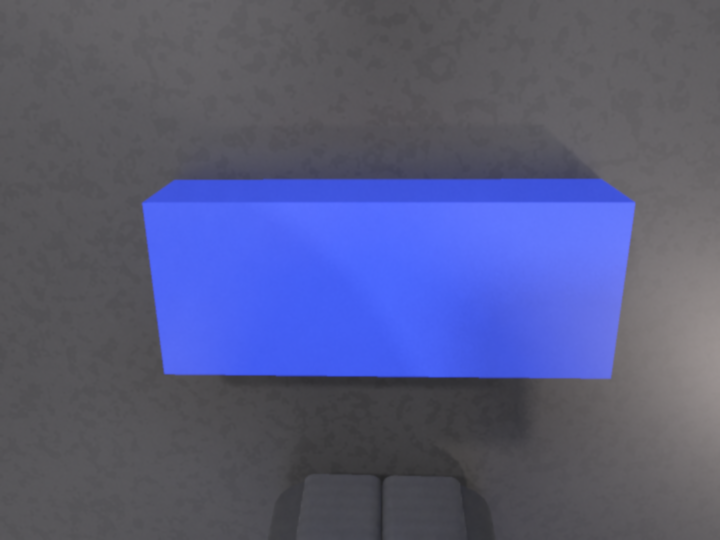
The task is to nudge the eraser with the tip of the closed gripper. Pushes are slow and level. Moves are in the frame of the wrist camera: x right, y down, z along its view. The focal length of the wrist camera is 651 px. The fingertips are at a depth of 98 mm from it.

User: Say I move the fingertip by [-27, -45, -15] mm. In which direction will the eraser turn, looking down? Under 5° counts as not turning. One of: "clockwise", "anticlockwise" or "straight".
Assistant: clockwise
